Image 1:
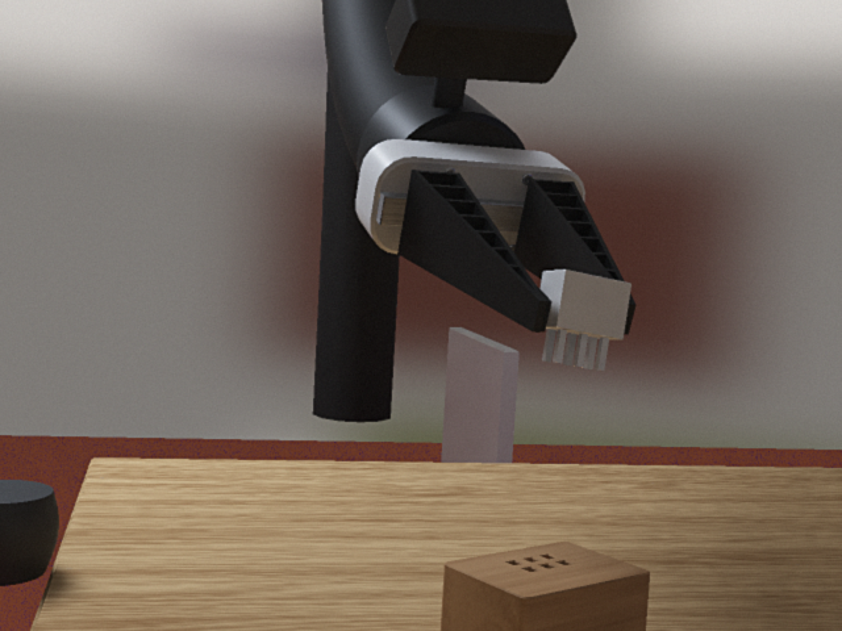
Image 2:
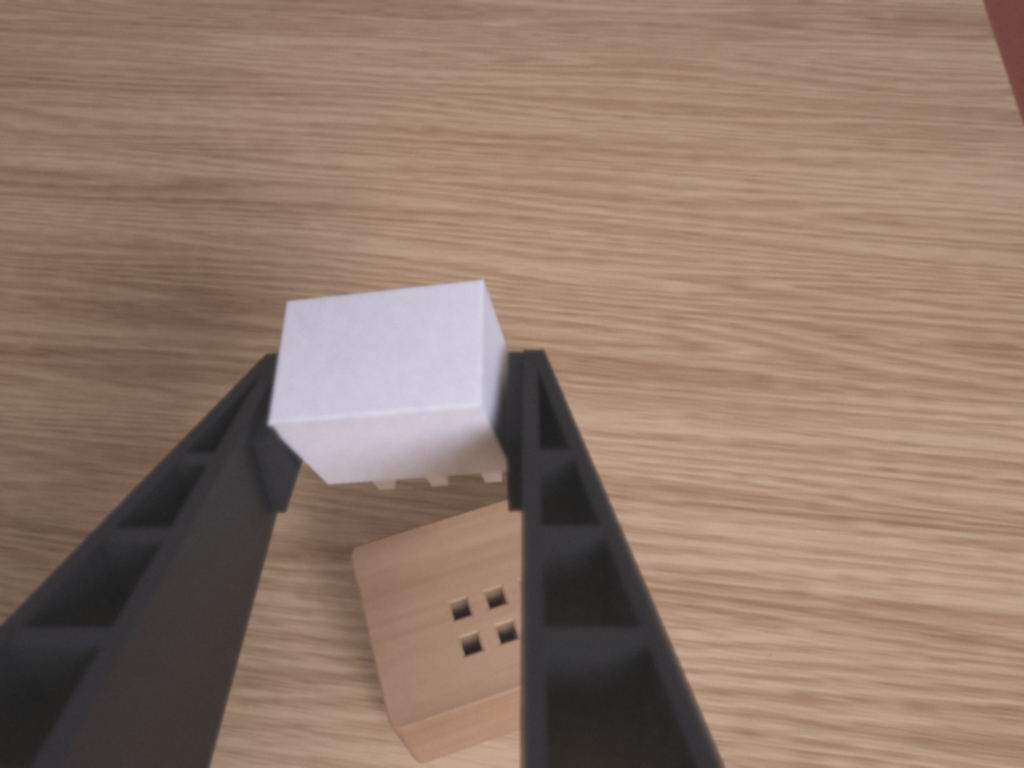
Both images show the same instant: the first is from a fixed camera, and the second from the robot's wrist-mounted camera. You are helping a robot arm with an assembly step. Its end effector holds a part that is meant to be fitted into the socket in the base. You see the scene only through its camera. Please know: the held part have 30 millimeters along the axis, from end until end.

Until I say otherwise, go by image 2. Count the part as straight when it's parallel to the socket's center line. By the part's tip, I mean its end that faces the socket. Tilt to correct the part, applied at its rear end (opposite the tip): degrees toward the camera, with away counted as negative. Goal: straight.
-4°
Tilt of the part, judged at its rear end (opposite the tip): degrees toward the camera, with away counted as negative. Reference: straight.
4°
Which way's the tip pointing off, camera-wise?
Away from the camera.
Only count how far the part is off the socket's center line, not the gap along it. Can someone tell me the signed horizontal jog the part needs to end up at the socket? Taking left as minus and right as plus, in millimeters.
+6 mm
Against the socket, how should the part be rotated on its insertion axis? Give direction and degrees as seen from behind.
Anticlockwise 19°
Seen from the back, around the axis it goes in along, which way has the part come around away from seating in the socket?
Clockwise
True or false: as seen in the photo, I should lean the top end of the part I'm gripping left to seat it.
False
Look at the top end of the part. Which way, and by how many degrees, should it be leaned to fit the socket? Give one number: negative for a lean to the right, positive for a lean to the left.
-9°
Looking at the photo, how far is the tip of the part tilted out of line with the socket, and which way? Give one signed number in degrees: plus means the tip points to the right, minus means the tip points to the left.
9°
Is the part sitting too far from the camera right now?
Yes
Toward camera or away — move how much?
3 mm toward the camera.
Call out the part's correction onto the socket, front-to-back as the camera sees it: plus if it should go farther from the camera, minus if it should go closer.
-3 mm
